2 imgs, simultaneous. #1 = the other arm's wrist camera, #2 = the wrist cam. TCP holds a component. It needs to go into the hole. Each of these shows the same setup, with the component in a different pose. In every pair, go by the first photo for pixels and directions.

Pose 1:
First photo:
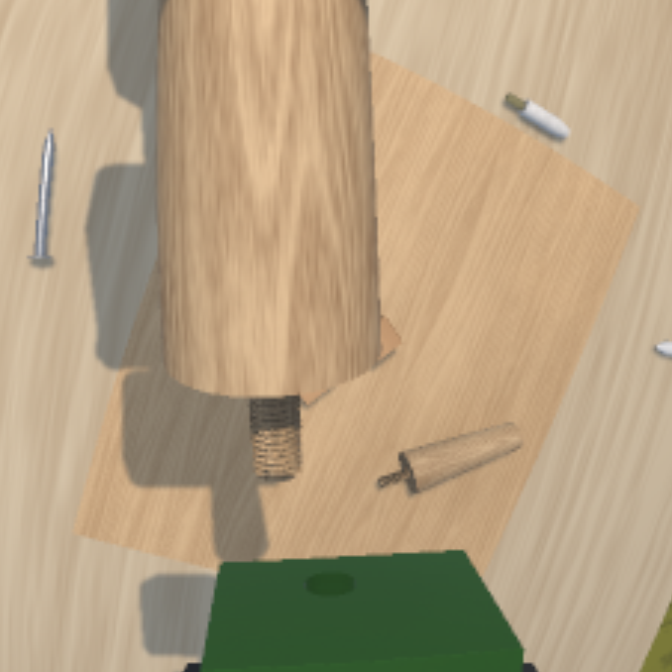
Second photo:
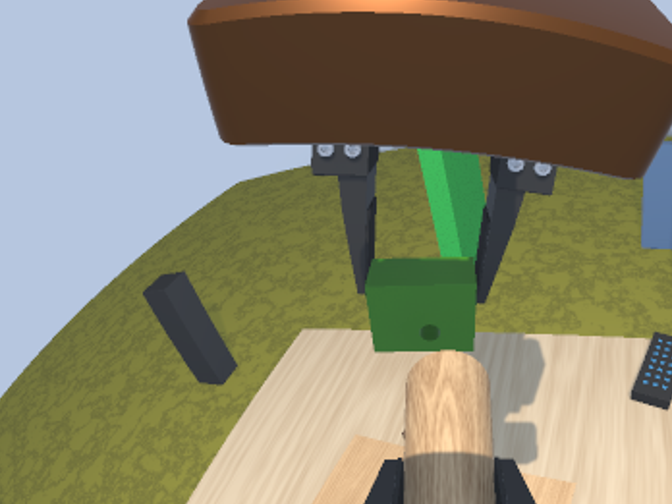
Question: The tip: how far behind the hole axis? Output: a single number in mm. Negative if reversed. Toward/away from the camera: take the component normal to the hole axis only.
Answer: -0.9
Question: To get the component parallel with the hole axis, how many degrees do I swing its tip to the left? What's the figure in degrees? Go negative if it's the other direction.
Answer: 0
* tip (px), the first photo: [278, 469]

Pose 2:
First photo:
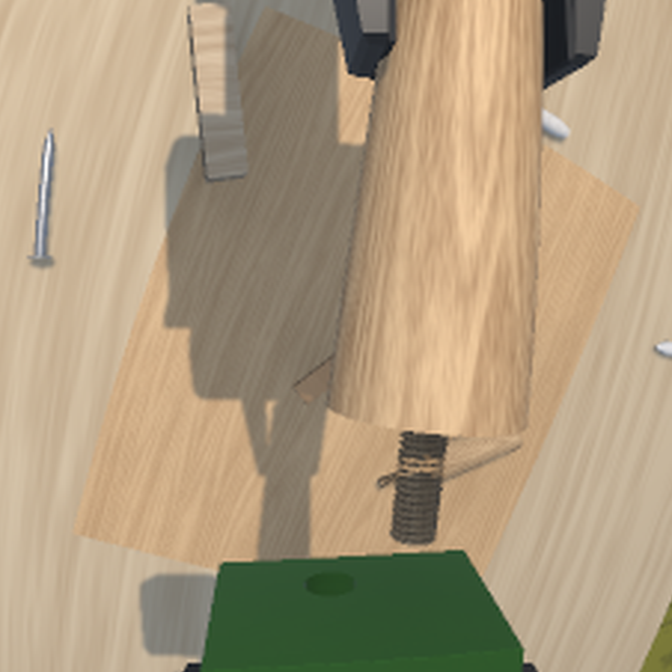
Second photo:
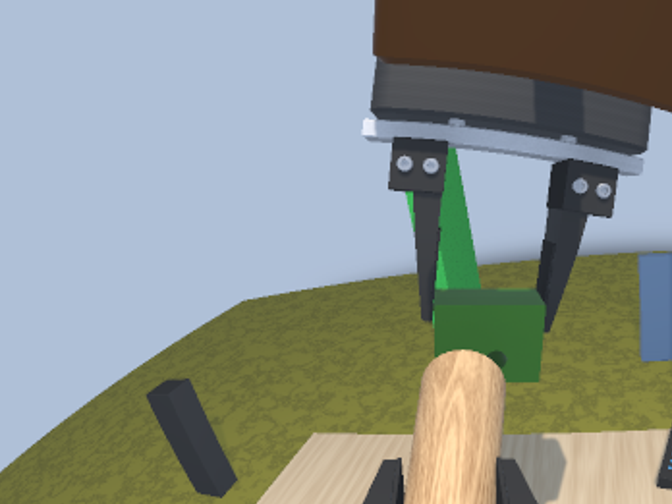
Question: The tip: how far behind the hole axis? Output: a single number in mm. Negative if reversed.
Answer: -1.5
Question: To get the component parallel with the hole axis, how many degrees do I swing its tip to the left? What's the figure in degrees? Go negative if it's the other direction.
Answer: -5
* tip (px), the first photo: [412, 537]

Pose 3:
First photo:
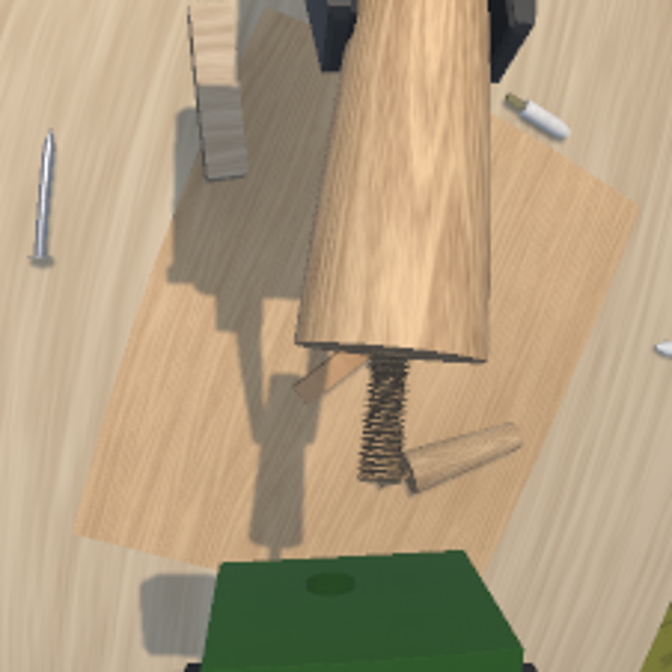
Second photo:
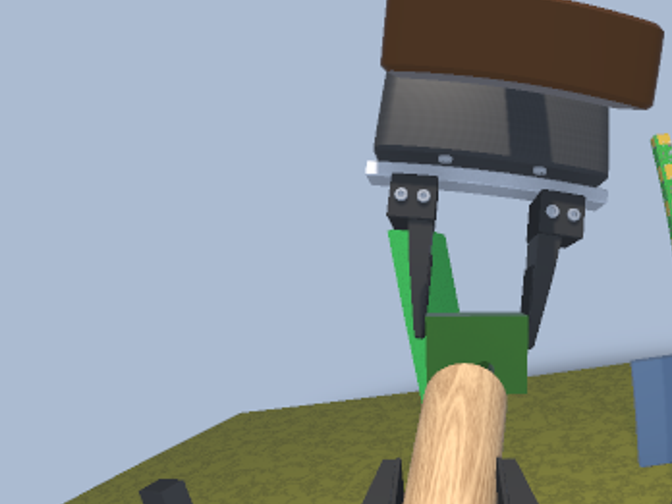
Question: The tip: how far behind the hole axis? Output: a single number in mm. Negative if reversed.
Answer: 0.7
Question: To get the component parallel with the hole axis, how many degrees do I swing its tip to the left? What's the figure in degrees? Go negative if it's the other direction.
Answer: -6
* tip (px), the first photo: [378, 481]

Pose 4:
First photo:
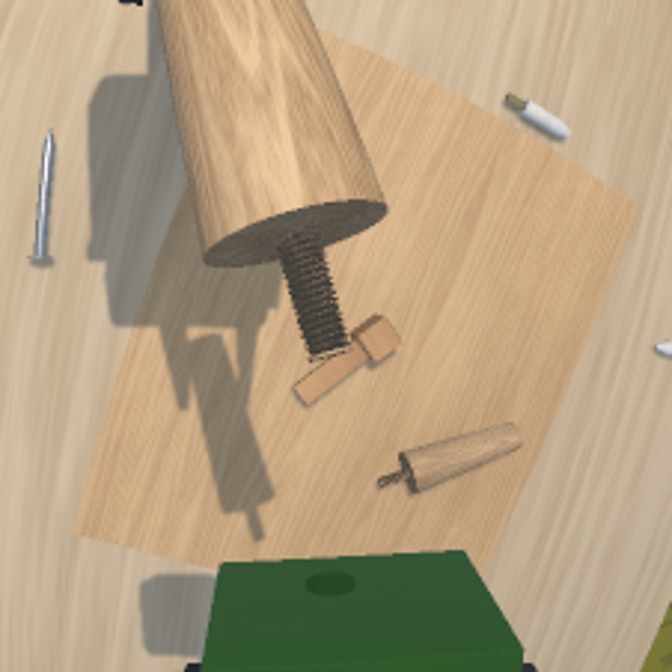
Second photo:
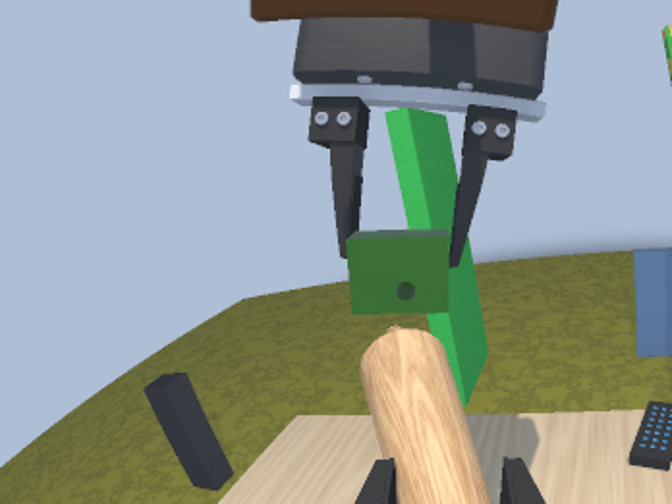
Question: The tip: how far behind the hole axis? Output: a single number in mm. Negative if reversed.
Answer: 4.2
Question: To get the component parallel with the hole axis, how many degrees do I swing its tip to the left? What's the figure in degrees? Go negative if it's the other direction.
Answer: 15
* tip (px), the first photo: [330, 356]

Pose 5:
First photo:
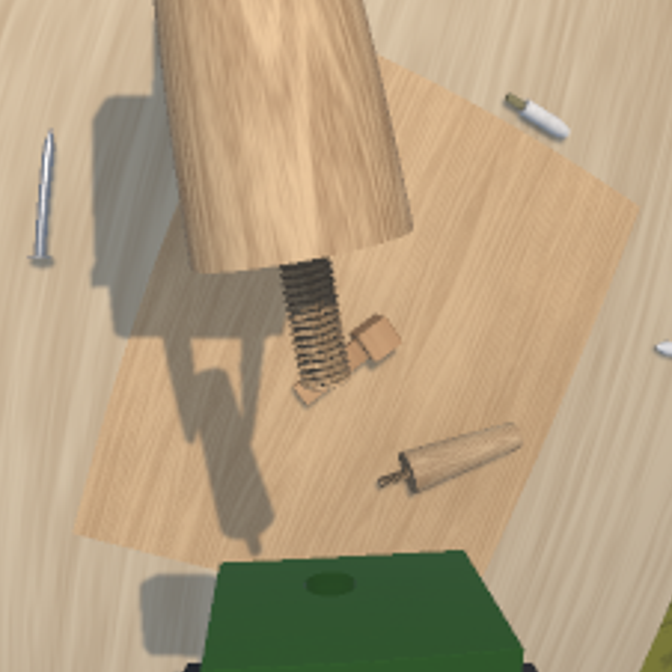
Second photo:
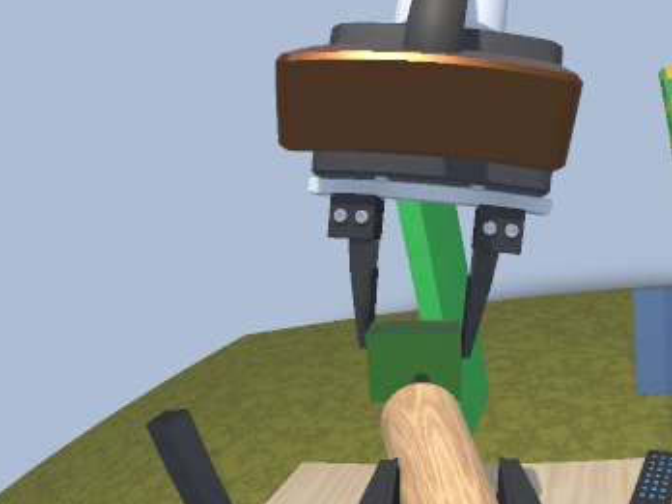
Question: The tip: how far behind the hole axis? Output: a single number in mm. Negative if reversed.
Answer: -3.5
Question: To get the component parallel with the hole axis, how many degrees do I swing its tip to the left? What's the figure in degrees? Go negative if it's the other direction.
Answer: 9
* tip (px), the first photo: [326, 381]
